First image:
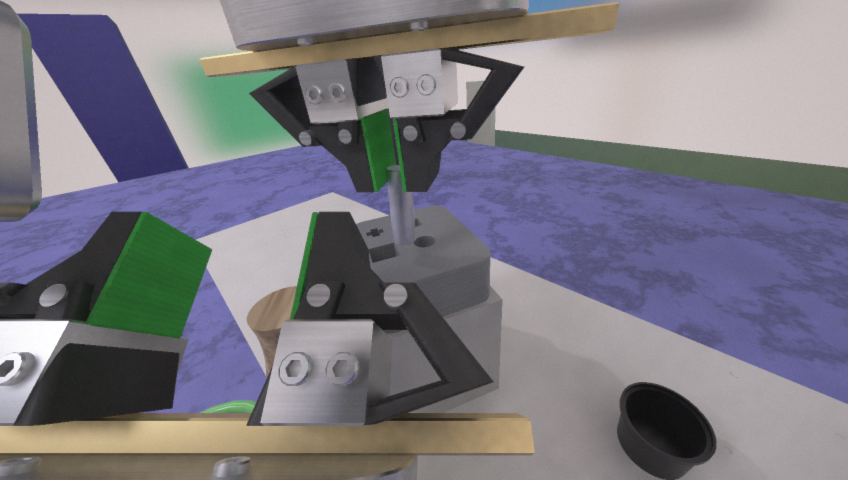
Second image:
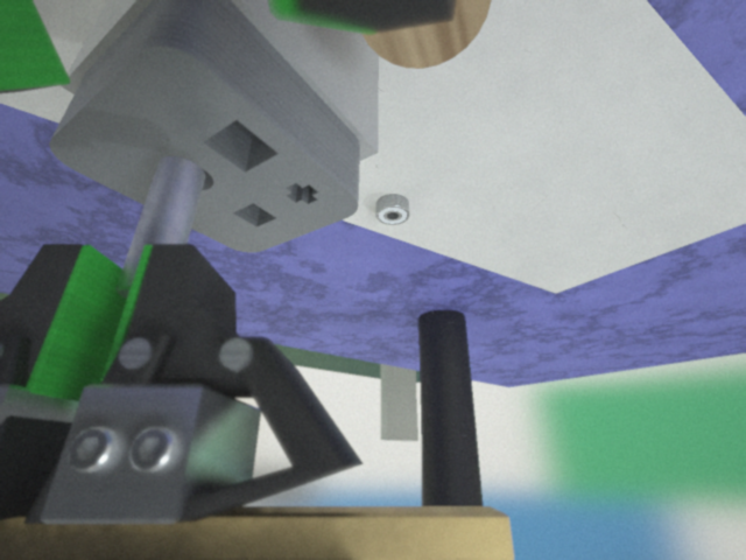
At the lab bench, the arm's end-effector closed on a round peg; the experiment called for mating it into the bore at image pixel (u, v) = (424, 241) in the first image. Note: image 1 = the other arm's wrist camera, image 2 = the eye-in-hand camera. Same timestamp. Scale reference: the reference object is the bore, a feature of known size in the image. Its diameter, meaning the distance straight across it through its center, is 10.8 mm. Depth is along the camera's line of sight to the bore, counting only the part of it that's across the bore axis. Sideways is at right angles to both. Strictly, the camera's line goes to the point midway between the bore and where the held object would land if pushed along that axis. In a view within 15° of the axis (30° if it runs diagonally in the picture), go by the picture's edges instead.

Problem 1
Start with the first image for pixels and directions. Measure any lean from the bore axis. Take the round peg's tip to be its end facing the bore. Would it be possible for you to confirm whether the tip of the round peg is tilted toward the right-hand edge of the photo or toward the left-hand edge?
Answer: It is tilted toward the left-hand edge.
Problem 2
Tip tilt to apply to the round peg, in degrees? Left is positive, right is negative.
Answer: -3°
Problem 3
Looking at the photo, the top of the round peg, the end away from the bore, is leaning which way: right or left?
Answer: right
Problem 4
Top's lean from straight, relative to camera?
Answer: 2° away from the camera.
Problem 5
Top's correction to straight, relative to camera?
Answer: 2° toward the camera.
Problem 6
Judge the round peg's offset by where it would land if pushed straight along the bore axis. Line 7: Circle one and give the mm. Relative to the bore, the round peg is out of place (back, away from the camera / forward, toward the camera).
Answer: Forward, toward the camera, 10.3 mm
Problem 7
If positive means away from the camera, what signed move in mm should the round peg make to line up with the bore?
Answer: +10.3 mm
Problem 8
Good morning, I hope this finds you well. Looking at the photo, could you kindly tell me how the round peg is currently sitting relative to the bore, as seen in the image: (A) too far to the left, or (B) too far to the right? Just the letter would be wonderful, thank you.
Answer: A
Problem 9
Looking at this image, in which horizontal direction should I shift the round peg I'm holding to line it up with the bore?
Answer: To the right.
